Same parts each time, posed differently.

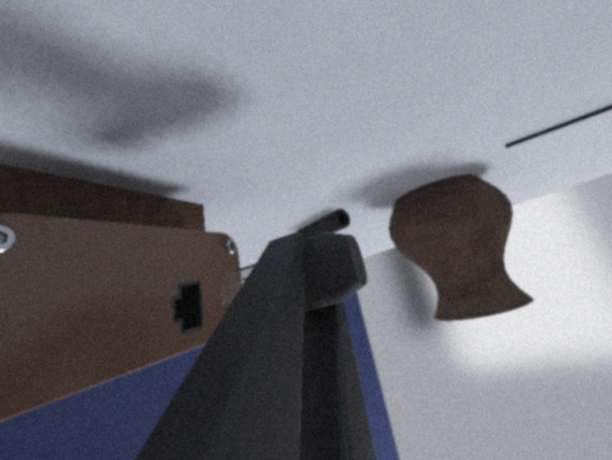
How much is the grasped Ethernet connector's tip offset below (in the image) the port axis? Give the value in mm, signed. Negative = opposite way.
0.0
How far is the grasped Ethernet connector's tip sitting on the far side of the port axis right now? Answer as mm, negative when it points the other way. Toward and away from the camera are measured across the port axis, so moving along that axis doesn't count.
0.0
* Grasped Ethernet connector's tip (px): (235, 293)
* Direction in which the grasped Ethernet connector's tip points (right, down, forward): [-0.90, 0.35, 0.27]

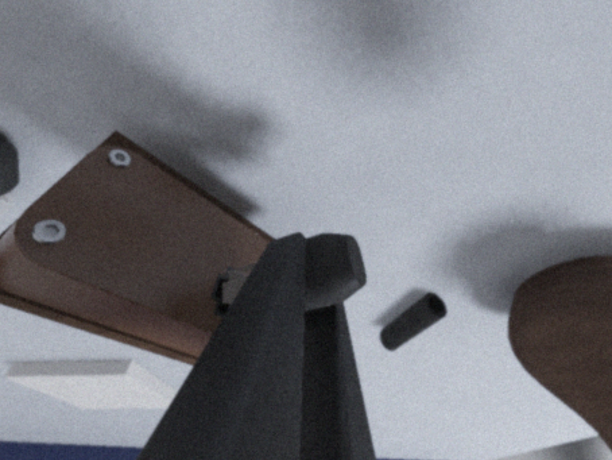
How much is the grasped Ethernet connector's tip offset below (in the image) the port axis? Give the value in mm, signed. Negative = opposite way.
0.0
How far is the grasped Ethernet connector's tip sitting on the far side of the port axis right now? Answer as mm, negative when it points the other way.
0.0
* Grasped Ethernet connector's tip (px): (236, 293)
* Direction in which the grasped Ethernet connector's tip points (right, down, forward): [-0.89, 0.36, 0.30]

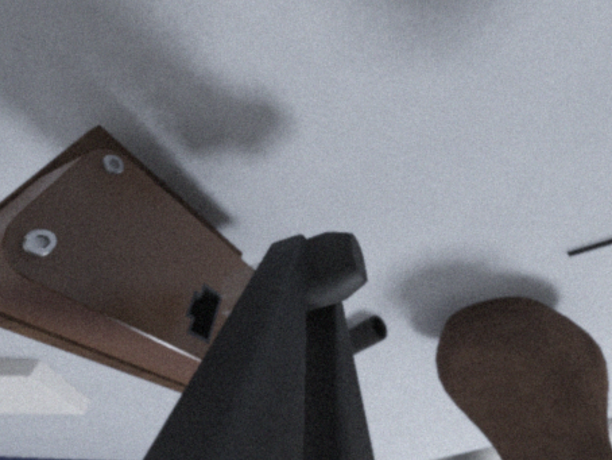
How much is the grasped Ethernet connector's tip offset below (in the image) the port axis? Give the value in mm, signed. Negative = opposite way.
-2.0
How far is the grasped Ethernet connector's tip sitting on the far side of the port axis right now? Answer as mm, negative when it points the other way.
-1.2
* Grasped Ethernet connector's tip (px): (233, 296)
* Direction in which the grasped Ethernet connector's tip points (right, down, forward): [-0.91, 0.36, 0.21]
